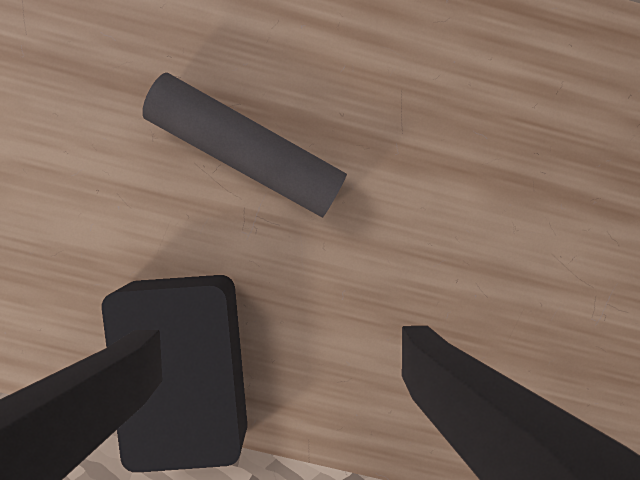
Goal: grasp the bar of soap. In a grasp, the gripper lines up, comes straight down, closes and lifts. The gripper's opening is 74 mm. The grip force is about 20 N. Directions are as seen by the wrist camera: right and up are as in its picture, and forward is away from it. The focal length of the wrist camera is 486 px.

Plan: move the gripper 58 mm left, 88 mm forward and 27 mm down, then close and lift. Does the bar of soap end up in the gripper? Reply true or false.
true

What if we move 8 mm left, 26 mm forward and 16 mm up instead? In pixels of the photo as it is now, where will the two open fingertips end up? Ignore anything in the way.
(162, 295) and (367, 292)

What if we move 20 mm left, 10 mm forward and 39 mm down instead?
(111, 466) and (336, 461)

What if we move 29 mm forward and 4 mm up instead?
(187, 325) and (388, 322)
